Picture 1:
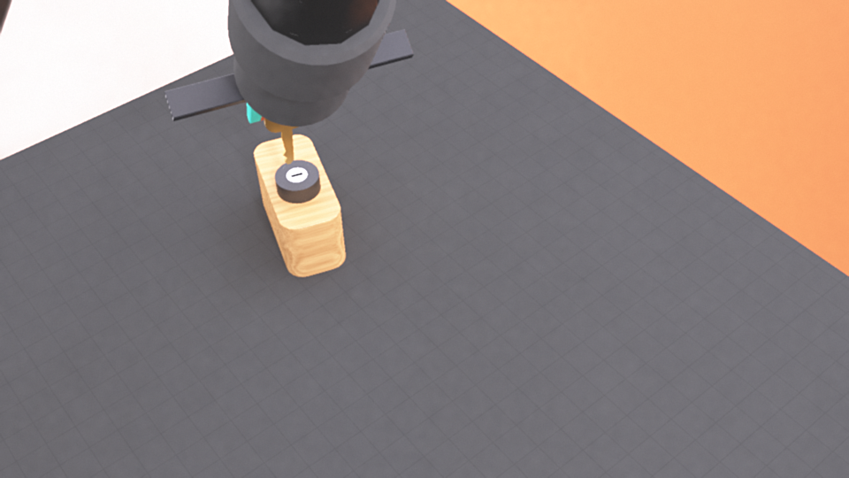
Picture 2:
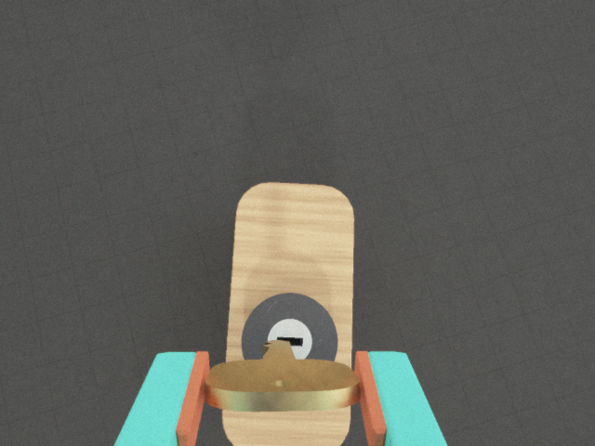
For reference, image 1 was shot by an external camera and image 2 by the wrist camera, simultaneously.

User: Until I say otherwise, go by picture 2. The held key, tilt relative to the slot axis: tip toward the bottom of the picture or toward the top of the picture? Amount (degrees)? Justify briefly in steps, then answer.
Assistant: Tip at (275, 343)
50 mm back along its center line: (283, 391)
If it were straight, that would be at (270, 365)
The difference has a component of 26.6 px toward the bottom of the picture
At about 6.52 px/mm, that's 26.6 / 6.52 = 4.1 mm
Its back end leans asin(4.1 / 50) = 5° that way, so its tip points toward the top of the picture
So: up, 5°

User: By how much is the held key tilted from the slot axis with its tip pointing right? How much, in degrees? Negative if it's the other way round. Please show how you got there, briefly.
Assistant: Tip at (275, 343)
50 mm back along its center line: (283, 391)
If it were straight, that would be at (270, 365)
The difference has a component of 13.6 px right
At about 6.23 px/mm, that's 13.6 / 6.23 = 2.2 mm
Its back end leans asin(2.2 / 50) = 3° that way, so its tip points left
So: -3

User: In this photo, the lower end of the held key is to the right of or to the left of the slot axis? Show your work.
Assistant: Tip at (275, 343), slot at (289, 341)
Gap along the axis ≈ 11.7 mm
Pushed straight in, it lands at (276, 340)
Its miss has a component of 13.7 px left
Scale that way ≈ 3.39 px/mm
Offset = 13.7 / 3.39 = 4.0 mm
So: left
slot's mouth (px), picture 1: (296, 175)
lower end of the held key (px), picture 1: (288, 163)
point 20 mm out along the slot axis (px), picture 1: (293, 151)
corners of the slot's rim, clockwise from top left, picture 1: (290, 175), (302, 172), (303, 174), (291, 177)
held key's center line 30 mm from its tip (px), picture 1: (286, 128)
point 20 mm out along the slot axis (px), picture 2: (290, 346)
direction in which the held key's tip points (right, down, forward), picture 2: [-0.08, 0.11, 0.99]
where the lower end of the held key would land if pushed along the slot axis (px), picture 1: (290, 176)

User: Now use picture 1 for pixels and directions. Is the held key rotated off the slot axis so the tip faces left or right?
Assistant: left

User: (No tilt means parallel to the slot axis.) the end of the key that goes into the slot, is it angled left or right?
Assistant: left
